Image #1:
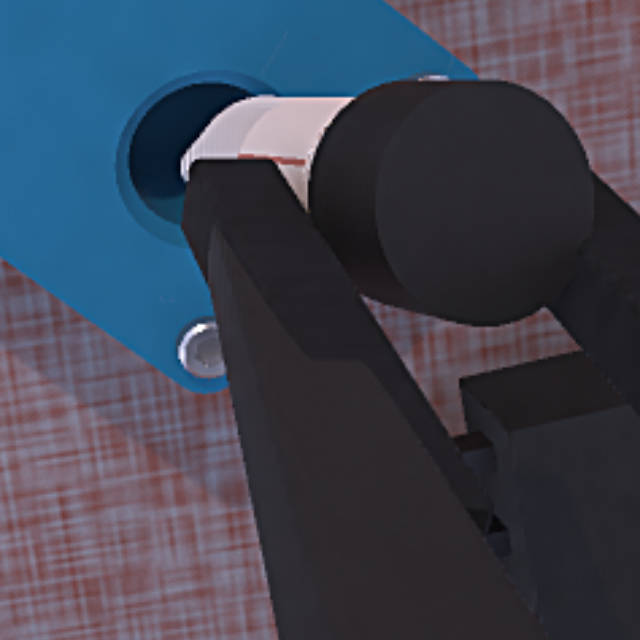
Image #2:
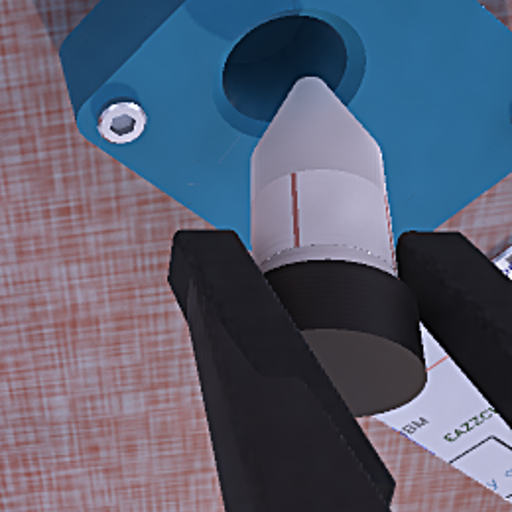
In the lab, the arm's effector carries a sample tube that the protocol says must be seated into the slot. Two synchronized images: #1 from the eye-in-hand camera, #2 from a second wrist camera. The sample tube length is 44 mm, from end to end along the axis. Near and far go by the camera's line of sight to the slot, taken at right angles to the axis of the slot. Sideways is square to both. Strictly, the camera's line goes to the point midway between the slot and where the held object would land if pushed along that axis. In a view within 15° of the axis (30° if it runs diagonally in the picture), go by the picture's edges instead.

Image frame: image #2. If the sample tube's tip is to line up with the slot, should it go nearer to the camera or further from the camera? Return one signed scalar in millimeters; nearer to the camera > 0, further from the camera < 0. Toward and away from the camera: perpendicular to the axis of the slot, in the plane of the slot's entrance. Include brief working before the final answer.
Image #2: tip at (309,86), slot at (288,76)
Image #1: tip at (196,167), slot at (210,161)
Let g be the gap along the axis, d the offset away from image #2's camera, and s the offset to the right in image #2
s ≈ 1.5 mm
In image #2 it looks 2.6 mm out along the axis: 0.57 g + 0.82 d - 0.01 s = 2.6
In image #1 it looks -0.4 mm out along the axis: 0.42 g - 0.91 d - 0.06 s = -0.4
Solving: g = 2.5 mm, d = 1.5 mm
=> 1.5

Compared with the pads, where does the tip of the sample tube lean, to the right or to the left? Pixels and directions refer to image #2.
right

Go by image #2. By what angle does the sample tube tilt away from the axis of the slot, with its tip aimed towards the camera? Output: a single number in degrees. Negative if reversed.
5

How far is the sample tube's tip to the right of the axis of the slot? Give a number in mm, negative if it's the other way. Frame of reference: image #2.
1.5

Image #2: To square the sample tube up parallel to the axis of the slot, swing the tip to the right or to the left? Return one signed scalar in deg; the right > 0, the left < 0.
-19

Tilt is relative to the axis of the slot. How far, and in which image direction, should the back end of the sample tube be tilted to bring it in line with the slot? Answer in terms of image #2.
19° to the right
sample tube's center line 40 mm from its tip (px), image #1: (454,198)
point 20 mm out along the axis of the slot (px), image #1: (273,233)
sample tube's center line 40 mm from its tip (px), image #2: (328,347)
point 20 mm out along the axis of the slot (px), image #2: (341,158)
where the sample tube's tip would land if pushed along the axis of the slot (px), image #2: (303,78)
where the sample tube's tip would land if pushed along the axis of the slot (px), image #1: (190,159)

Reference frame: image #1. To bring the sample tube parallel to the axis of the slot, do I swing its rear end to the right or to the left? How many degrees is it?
left, 11°
